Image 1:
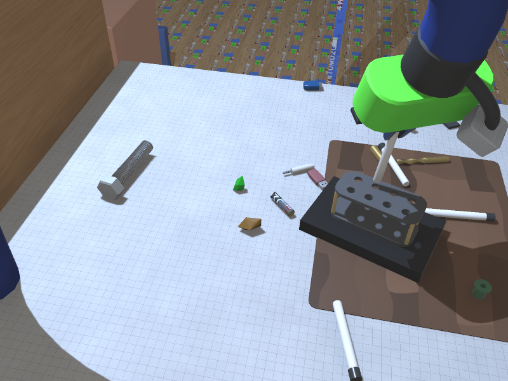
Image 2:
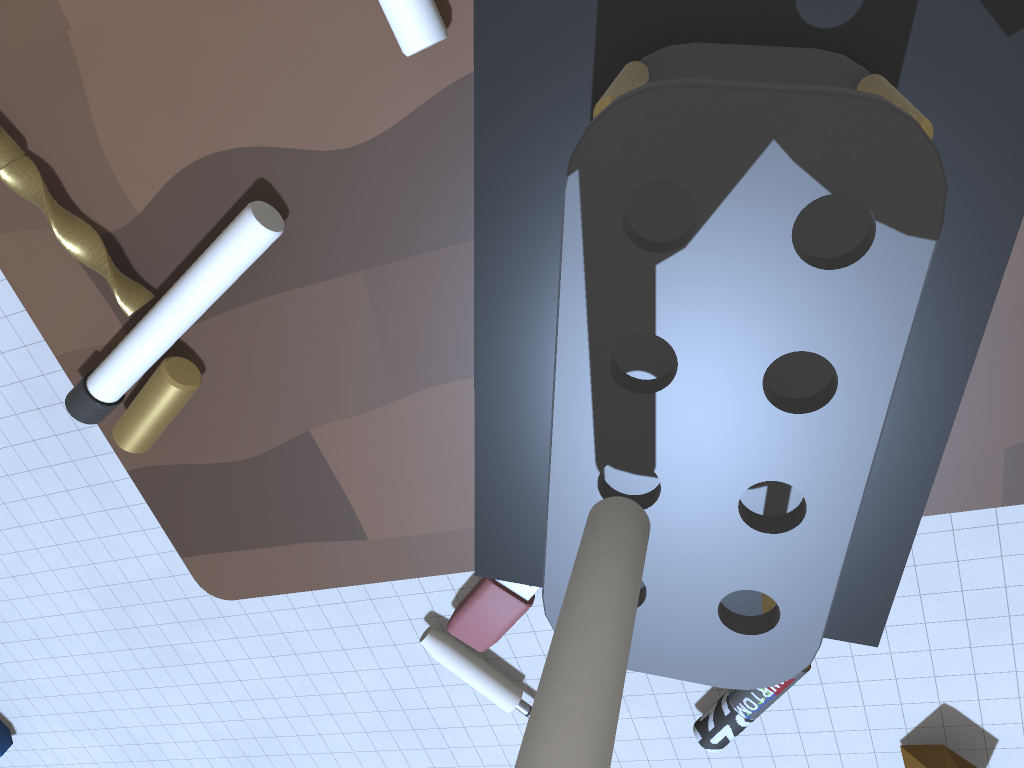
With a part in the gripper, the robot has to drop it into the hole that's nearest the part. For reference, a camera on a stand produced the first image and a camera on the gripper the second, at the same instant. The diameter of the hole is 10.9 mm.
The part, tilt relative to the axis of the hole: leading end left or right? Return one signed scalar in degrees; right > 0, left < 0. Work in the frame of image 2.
1
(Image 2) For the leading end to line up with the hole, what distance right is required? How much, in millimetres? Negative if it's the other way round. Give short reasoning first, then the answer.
Leading end at x=619, y=520, hole at x=628, y=486
Gap along the axis ≈ 8.8 mm
Pushed straight in, it lands at x=625, y=488
Its miss has a component of 3.0 px left
Scale that way ≈ 5.9 px/mm
Offset = 3.0 / 5.9 = 0.5 mm
Answer: 0.5
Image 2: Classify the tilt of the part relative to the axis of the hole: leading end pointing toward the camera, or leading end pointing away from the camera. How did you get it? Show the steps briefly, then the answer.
If it were straight, the part would be seen about 38° from end-on
It's seen about 35° from end-on
Its tail end leans 38 - 35 = 3° toward the camera, so its leading end points away from the camera
Answer: away
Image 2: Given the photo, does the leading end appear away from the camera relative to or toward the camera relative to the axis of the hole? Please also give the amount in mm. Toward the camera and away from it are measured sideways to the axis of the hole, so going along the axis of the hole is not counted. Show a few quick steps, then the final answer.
Image 2: leading end at x=619, y=520, hole at x=628, y=486
Image 1: leading end at x=376, y=180, hole at x=375, y=186
Let g be the gap along the axis, d the offset away from image 2's camera, and s the offset to the right in image 2
s ≈ -0.5 mm
In image 2 it looks 5.7 mm out along the axis: 0.59 g + 0.81 d = 5.7
In image 1 it looks -0.5 mm across the axis (right is positive): -0.96 d - 0.26 s = -0.5
Solving: g = 8.8 mm, d = 0.7 mm
Answer: away, 0.7 mm
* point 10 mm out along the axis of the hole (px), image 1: x=377, y=180
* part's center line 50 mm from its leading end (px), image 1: x=388, y=149
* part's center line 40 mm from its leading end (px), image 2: x=576, y=706
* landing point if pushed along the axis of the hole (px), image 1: x=375, y=185
